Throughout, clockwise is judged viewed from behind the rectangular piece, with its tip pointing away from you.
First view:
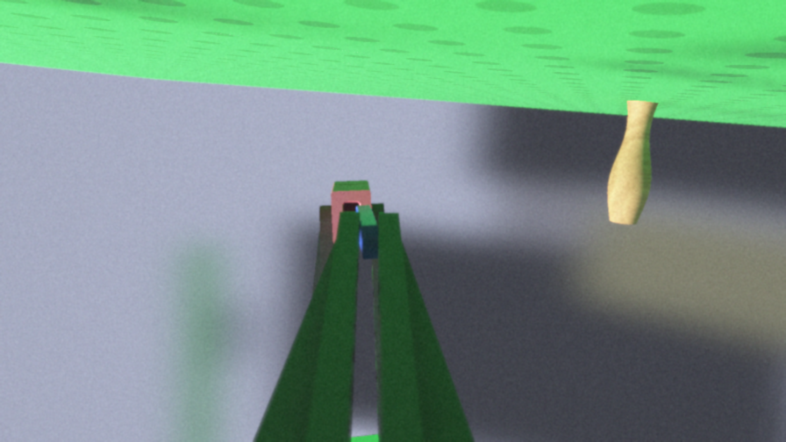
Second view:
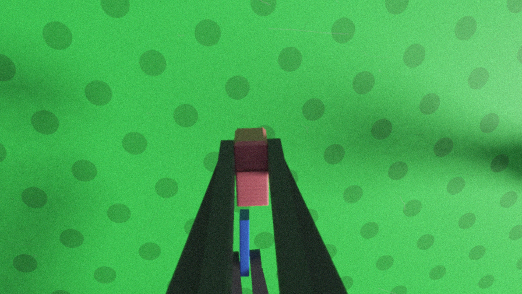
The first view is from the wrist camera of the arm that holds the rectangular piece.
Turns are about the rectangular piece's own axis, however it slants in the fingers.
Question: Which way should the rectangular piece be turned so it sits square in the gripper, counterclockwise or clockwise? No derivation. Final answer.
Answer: clockwise
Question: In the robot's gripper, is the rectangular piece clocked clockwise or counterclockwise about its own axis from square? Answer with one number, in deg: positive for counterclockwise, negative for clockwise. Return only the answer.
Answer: 4
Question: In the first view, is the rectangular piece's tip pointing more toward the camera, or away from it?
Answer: away
